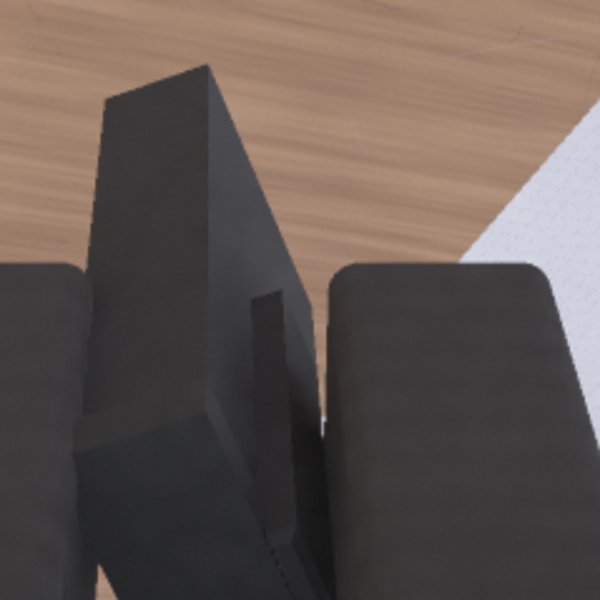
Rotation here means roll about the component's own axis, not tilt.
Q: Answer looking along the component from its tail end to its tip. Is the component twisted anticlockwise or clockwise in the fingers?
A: Anticlockwise
